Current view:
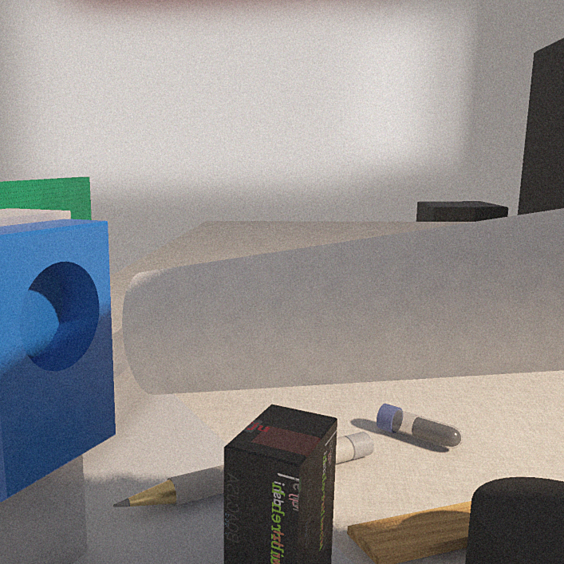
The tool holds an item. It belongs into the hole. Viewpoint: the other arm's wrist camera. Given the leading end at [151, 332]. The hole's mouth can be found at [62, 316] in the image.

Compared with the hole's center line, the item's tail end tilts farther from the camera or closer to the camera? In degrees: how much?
9° farther
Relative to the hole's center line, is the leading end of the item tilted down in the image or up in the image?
down
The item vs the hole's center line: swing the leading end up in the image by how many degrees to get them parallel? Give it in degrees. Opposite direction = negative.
15
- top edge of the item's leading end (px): [148, 272]
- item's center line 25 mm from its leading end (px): [243, 322]
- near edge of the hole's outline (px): [21, 309]
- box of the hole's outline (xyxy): [19, 261, 99, 371]
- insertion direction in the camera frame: [-0.82, -0.10, 0.56]
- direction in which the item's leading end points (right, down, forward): [-0.91, 0.13, 0.39]
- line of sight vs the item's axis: 65°
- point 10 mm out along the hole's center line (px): [88, 321]
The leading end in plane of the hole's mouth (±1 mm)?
no
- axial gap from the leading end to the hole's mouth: 32.0 mm
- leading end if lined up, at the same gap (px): [151, 332]
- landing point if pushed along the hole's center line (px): [62, 316]
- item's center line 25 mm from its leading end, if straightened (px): [236, 347]
